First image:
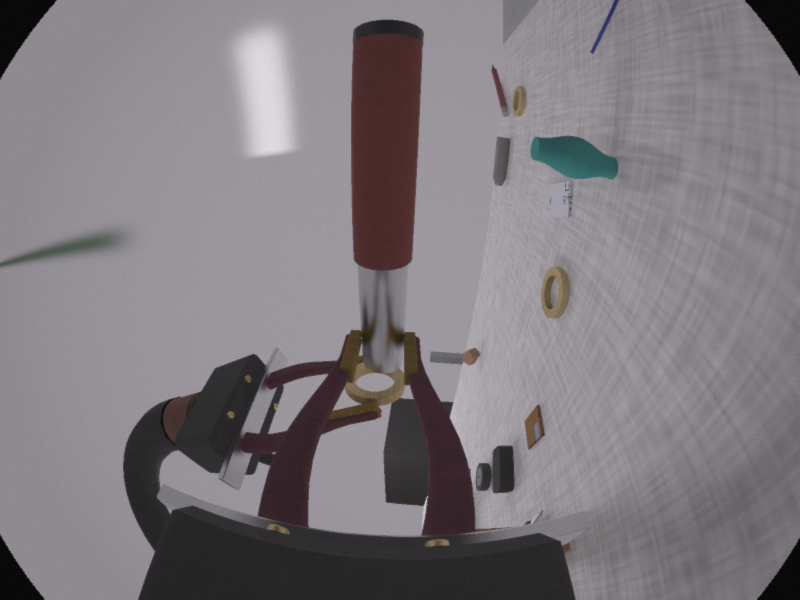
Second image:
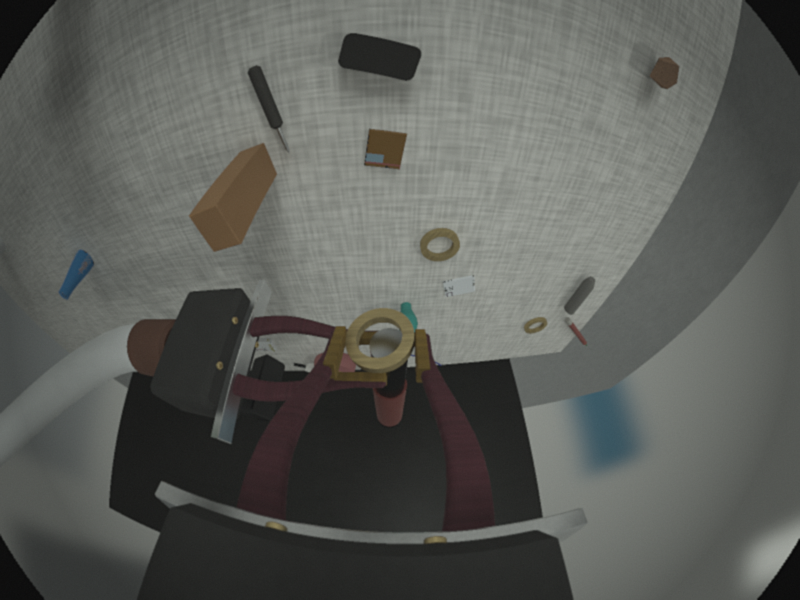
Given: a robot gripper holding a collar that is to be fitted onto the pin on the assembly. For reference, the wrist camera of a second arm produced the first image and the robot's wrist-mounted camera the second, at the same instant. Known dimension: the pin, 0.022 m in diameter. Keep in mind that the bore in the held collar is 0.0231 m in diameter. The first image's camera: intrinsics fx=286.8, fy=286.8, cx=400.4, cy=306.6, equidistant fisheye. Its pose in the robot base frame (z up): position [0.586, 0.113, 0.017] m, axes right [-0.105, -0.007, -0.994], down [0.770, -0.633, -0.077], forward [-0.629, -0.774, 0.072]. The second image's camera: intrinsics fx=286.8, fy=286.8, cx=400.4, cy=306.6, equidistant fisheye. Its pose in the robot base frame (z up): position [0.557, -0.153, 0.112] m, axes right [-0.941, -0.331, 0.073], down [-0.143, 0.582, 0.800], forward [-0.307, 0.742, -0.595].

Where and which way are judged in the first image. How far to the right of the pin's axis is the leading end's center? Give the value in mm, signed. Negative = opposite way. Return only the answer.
-4.8

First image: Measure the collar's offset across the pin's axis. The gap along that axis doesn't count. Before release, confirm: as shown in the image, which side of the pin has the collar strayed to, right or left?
Left

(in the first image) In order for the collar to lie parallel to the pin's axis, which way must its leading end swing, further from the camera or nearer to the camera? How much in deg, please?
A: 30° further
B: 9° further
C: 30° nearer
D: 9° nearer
D

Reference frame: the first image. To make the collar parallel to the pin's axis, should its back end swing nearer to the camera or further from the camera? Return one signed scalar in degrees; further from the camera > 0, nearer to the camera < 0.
9

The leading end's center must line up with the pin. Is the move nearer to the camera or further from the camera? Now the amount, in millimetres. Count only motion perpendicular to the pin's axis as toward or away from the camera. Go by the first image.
3.9 mm further
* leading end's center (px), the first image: [374, 378]
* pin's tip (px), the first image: [383, 358]
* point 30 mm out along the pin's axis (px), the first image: [383, 393]
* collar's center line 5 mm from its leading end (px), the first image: [375, 384]
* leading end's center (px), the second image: [380, 341]
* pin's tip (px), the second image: [389, 345]
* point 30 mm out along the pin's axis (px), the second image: [389, 313]
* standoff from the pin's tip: 11.2 mm
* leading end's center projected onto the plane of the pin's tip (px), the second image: [381, 352]
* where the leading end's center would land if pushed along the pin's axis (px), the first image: [374, 364]
